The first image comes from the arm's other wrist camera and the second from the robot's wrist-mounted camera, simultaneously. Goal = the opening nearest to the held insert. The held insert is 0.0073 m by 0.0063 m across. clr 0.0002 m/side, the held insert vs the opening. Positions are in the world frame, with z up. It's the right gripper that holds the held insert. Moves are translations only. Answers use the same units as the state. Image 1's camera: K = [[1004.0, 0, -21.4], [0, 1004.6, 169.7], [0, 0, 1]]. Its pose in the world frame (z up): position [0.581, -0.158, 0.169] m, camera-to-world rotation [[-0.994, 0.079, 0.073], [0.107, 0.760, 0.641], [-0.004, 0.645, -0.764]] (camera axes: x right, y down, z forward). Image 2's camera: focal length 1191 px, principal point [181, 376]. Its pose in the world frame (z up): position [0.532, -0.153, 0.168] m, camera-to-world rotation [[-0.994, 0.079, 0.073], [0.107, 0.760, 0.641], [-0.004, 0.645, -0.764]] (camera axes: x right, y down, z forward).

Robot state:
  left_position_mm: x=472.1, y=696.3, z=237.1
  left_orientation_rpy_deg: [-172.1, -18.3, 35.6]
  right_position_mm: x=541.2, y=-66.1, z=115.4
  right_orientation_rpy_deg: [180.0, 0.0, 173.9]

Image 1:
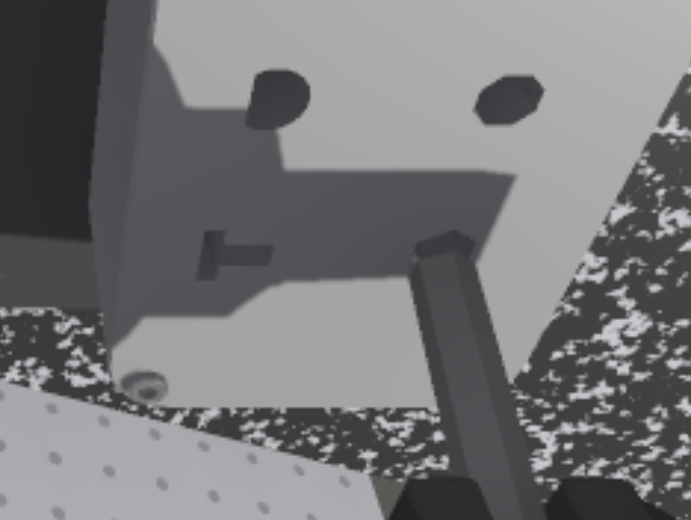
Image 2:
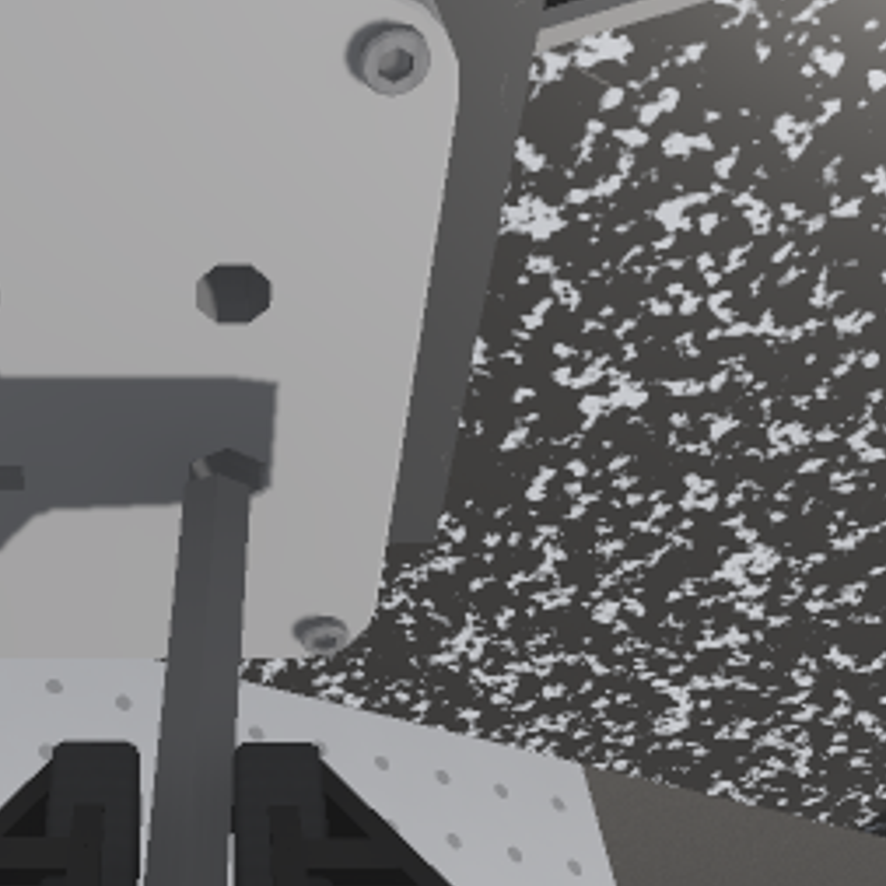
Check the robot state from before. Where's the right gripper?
x=541.2, y=-66.1, z=115.4
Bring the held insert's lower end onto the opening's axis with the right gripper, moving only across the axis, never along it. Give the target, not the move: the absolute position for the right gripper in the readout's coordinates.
x=540.2, y=-66.1, z=115.4
